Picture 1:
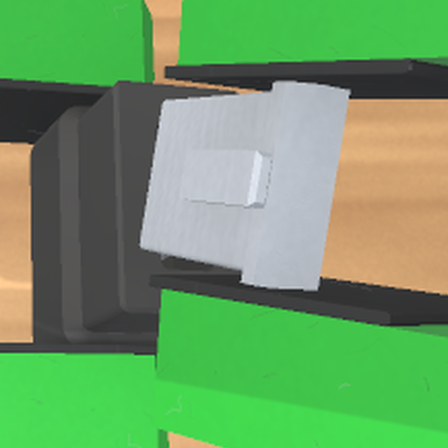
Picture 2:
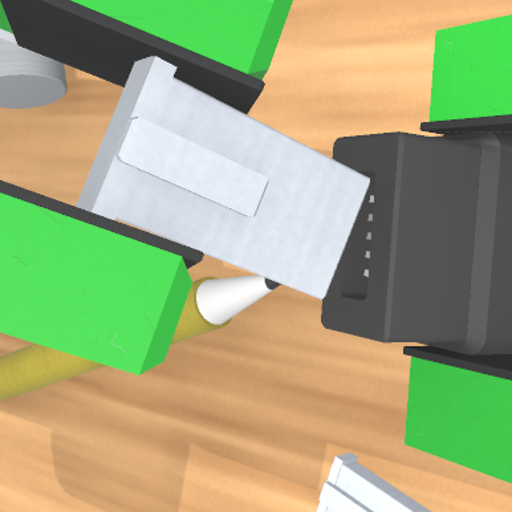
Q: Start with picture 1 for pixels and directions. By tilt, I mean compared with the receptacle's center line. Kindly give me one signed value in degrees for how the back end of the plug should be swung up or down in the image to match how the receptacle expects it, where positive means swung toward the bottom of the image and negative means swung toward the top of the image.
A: -17°

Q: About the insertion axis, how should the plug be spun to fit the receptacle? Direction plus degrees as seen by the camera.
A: CCW 6°

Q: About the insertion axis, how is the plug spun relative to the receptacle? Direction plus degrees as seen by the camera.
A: CW 6°

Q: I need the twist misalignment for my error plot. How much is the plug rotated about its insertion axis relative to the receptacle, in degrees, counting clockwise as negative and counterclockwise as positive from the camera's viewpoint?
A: -6°

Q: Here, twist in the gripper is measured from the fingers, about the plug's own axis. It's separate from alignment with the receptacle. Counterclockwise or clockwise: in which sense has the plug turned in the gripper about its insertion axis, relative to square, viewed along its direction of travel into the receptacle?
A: Clockwise

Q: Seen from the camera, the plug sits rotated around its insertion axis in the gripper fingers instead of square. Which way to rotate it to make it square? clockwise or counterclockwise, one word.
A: counterclockwise

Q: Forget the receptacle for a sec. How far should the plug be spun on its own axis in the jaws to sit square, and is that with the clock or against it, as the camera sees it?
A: 6 degrees against the clock

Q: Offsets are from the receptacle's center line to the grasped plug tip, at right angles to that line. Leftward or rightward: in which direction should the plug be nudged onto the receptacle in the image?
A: Rightward

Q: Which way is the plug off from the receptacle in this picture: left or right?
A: left

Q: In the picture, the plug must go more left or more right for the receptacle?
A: More right
